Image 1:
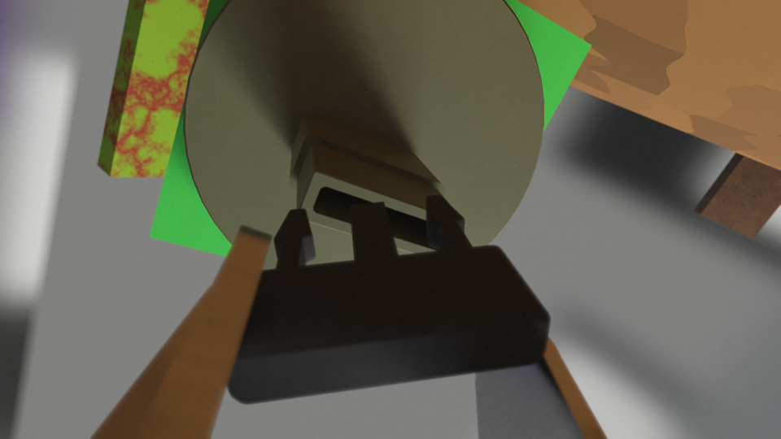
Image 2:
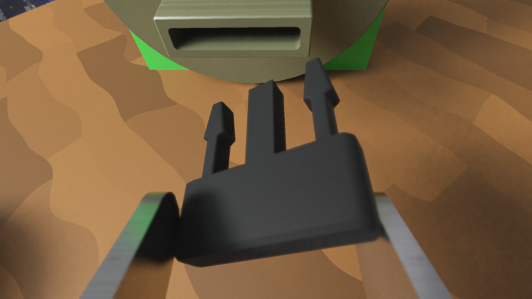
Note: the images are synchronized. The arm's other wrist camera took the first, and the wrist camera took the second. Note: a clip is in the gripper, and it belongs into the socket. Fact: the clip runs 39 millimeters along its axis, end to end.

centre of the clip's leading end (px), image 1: (367, 215)
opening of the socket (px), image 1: (385, 220)
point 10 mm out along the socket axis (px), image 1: (394, 240)
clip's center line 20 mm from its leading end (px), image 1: (377, 271)
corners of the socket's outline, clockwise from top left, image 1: (321, 185), (452, 229), (440, 252), (311, 211)
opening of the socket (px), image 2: (234, 39)
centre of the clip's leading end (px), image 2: (266, 90)
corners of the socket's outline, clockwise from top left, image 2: (166, 28), (301, 26), (299, 49), (175, 50)
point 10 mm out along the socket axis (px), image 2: (229, 65)
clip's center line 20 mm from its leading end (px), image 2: (266, 158)
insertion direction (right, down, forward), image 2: [0.06, -0.84, 0.54]
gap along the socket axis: 13.6 mm
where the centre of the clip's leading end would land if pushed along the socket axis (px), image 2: (269, 54)
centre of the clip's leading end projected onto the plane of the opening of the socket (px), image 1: (358, 190)
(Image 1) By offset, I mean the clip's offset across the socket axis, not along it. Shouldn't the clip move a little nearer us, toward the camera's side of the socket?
No
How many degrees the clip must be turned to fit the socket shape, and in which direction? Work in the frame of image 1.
27° clockwise
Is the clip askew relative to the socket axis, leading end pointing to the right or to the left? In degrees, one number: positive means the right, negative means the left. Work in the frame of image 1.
4
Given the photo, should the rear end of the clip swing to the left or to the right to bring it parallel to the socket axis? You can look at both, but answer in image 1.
right
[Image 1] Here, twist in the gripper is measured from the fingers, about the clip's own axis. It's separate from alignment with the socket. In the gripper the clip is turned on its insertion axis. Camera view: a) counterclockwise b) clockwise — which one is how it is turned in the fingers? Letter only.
a
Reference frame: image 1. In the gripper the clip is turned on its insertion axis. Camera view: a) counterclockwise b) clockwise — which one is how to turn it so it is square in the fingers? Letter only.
b
